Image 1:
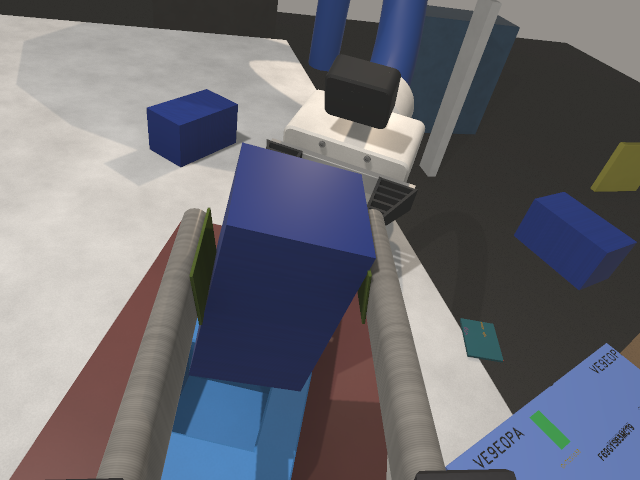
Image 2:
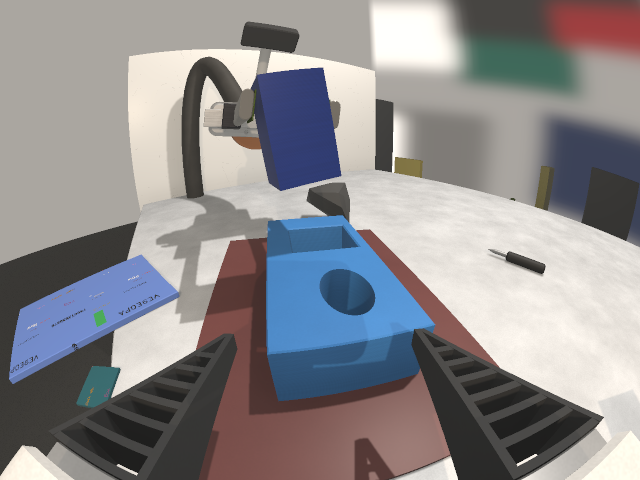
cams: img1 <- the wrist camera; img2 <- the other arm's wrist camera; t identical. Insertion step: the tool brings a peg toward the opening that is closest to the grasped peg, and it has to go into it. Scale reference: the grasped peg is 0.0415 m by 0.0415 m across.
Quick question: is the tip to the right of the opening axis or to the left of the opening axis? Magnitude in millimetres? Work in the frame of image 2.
12.4 mm left
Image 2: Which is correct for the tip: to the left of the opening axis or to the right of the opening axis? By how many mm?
12.4 mm left
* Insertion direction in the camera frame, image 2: [0.02, 0.92, 0.39]
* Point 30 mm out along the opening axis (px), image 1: (219, 350)
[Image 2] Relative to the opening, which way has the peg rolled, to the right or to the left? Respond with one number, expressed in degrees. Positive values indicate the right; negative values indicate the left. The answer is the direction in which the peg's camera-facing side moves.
10.9
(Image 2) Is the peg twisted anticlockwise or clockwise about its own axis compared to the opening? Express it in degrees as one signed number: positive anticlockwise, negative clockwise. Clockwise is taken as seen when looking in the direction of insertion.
10.9
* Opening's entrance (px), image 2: (320, 236)
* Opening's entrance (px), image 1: (218, 390)
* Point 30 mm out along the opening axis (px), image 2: (320, 198)
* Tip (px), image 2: (302, 179)
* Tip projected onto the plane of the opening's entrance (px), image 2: (304, 237)
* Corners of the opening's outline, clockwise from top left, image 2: (288, 228), (342, 224), (359, 246), (293, 252)
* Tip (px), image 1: (250, 336)
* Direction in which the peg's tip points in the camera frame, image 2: [0.17, 0.90, 0.41]
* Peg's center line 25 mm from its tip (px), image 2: (295, 144)
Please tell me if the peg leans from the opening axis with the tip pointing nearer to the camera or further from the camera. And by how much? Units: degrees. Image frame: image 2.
1.3° further
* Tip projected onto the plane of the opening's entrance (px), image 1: (244, 397)
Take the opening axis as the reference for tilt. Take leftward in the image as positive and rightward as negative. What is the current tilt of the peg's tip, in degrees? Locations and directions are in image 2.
-8.7°
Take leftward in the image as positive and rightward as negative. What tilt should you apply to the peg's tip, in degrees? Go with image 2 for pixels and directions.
8.7°
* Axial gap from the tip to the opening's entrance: 44.5 mm
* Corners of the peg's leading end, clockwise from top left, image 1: (206, 288), (300, 306), (300, 391), (188, 375)
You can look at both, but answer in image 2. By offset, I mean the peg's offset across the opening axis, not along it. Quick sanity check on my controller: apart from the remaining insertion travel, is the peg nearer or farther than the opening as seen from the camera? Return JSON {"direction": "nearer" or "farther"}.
{"direction": "nearer"}
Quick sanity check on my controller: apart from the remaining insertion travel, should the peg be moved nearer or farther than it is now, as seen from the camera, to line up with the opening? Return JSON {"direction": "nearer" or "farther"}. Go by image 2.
{"direction": "farther"}
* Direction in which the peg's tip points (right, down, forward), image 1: [-0.31, 0.71, 0.63]
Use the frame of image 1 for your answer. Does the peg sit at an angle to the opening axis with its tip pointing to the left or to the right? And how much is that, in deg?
8.6° left
